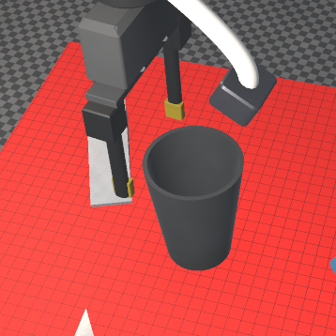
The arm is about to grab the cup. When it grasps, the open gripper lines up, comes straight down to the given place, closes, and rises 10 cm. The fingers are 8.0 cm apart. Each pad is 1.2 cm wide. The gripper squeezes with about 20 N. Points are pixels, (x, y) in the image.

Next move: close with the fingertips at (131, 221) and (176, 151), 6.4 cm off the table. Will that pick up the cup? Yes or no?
No
